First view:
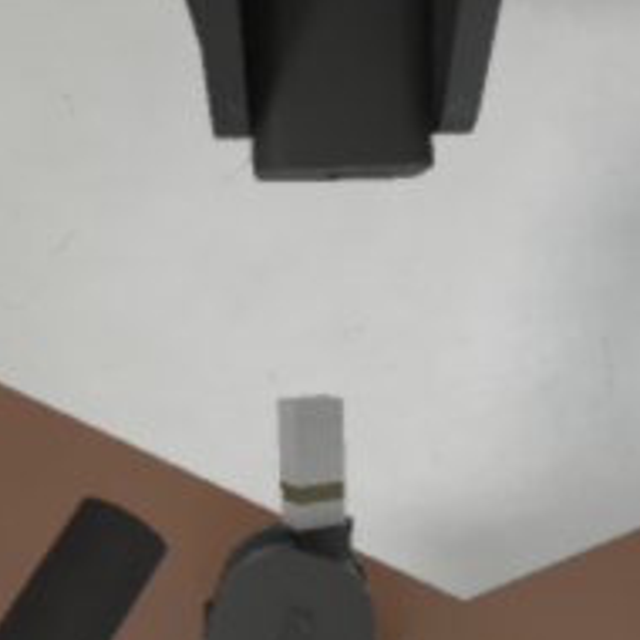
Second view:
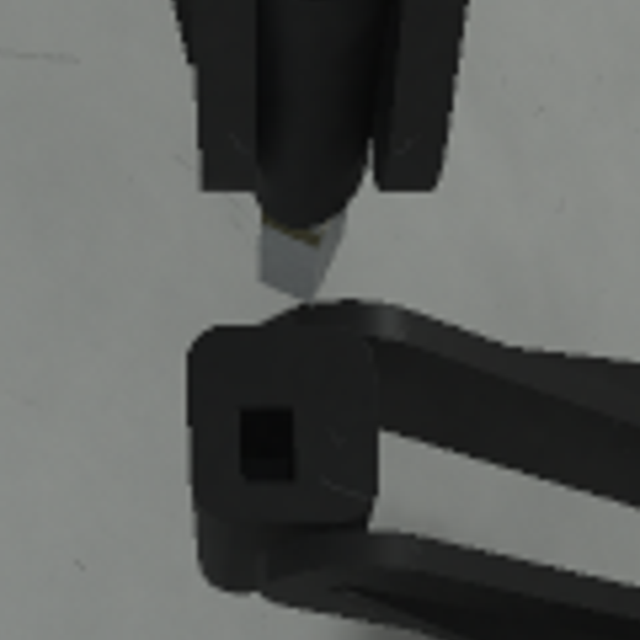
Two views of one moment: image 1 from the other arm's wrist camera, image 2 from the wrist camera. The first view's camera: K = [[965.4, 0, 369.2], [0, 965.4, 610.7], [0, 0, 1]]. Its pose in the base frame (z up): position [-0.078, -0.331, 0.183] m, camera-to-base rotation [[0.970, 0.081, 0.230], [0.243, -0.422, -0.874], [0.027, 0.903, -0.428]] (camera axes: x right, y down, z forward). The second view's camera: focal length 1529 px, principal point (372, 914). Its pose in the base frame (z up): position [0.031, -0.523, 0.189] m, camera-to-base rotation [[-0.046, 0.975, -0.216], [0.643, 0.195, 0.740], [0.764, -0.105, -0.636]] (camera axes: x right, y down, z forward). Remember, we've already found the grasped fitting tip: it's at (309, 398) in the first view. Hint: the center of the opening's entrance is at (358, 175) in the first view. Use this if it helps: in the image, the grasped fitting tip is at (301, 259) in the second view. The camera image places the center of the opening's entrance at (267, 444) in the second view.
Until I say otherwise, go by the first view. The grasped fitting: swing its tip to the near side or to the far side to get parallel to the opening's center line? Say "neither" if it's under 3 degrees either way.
neither
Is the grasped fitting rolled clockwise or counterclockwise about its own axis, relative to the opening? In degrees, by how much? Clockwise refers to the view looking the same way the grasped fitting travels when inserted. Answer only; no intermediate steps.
clockwise, 25 degrees
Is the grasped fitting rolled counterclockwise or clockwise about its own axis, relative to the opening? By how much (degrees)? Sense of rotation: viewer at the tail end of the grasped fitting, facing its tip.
clockwise, 25 degrees
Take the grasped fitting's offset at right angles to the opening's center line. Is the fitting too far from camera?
No
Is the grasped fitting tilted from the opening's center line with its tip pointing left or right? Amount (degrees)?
right, 1 degree
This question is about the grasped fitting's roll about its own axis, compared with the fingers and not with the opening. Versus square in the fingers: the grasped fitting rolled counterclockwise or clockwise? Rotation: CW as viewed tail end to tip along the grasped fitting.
clockwise
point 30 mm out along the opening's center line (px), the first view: (366, 410)
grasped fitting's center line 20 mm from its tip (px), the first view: (314, 541)
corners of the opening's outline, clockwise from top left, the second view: (238, 408), (293, 407), (296, 481), (241, 481)
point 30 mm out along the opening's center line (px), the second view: (273, 333)
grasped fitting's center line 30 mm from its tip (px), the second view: (317, 64)
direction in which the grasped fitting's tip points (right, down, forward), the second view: [-0.09, 0.05, 1.00]
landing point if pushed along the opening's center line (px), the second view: (291, 373)
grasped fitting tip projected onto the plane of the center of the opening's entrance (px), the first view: (298, 175)
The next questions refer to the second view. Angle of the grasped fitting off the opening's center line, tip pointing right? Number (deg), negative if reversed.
0
